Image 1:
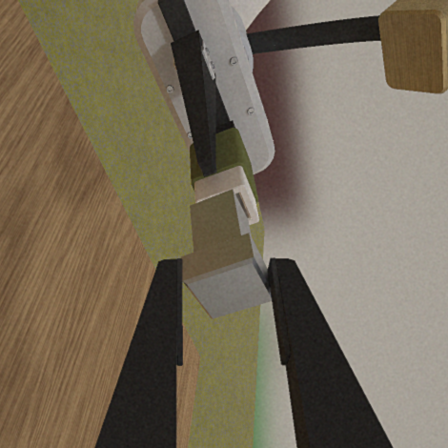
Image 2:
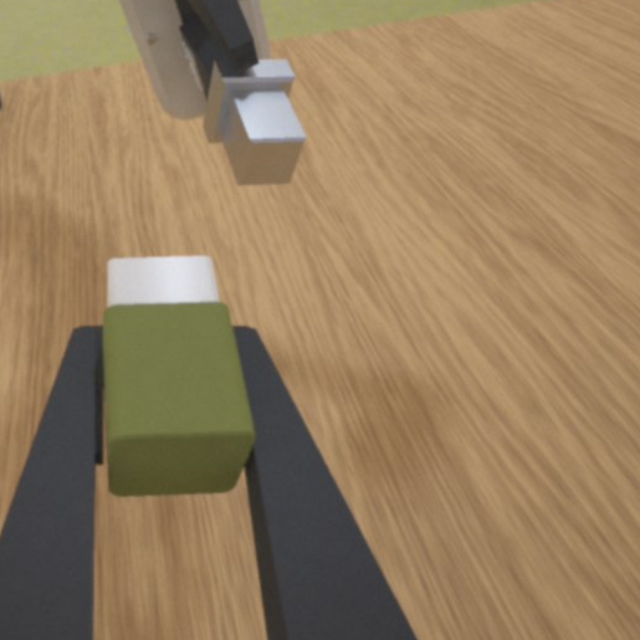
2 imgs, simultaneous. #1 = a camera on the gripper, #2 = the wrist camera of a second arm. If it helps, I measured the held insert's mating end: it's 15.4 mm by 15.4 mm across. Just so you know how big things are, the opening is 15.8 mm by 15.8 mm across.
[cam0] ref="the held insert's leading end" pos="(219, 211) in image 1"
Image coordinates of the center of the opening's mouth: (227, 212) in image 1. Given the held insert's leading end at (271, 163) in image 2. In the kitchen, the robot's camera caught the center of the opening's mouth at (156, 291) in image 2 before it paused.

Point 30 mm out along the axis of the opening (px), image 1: (233, 258)
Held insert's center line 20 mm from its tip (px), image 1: (225, 254)
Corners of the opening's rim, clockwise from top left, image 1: (205, 205), (239, 193), (249, 218), (217, 229)
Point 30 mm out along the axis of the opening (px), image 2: (146, 208)
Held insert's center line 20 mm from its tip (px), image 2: (254, 121)
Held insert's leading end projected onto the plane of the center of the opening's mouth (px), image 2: (306, 271)
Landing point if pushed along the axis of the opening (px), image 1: (212, 146)

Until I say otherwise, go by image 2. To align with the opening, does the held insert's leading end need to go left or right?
Left

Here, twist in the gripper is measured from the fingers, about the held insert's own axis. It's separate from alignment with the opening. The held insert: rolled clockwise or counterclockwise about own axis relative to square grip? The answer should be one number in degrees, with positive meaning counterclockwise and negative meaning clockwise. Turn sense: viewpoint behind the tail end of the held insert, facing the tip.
25

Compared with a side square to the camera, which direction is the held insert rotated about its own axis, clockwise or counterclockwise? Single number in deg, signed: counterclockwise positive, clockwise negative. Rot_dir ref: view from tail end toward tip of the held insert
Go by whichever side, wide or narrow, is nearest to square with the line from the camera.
31

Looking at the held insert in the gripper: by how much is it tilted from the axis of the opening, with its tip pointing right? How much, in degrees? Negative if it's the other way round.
3

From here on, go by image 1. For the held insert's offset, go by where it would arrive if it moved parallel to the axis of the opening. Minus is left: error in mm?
-3.3 mm

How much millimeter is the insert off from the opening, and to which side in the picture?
3.3 mm to the left
